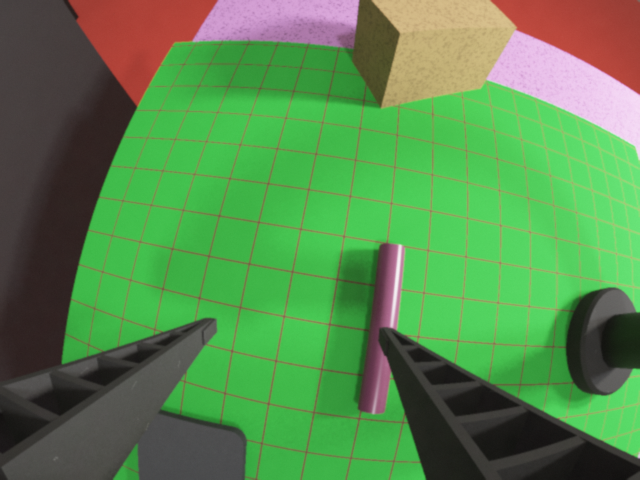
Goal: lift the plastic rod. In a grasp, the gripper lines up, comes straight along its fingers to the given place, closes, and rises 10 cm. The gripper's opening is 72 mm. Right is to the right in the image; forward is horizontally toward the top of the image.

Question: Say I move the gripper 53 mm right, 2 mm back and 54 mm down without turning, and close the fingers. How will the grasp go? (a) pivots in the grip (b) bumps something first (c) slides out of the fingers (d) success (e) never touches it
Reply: d

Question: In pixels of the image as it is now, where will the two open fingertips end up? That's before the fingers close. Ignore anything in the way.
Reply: (330, 330) and (443, 330)

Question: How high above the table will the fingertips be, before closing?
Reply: 6 mm
